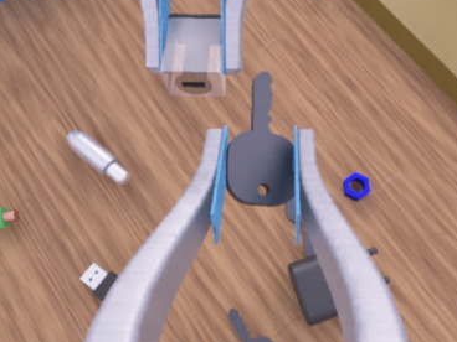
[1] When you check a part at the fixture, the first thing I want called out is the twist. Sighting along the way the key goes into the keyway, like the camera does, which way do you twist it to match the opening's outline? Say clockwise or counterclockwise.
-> counterclockwise
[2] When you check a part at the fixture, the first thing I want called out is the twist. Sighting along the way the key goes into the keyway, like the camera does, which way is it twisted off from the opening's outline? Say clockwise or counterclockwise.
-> clockwise
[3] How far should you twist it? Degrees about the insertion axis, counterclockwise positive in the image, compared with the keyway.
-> +22
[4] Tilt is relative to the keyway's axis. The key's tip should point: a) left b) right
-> b
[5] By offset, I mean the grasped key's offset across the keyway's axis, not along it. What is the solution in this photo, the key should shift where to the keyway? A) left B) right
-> A
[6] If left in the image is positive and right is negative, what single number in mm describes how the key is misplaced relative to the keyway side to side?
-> -24.3 mm
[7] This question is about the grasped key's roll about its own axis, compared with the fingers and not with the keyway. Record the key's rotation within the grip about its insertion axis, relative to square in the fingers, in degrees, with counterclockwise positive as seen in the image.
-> -21°
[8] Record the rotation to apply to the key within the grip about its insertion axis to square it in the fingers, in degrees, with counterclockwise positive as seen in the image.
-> +21°
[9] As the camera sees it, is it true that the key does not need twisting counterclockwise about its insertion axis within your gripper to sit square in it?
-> No
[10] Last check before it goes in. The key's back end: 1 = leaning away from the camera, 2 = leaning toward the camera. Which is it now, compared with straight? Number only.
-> 1
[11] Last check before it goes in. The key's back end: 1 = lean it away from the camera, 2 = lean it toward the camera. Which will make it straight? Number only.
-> 2
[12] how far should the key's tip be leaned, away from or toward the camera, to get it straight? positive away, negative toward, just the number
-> +7°
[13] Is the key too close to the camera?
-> Yes.
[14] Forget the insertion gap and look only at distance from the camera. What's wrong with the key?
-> Too close to the camera.
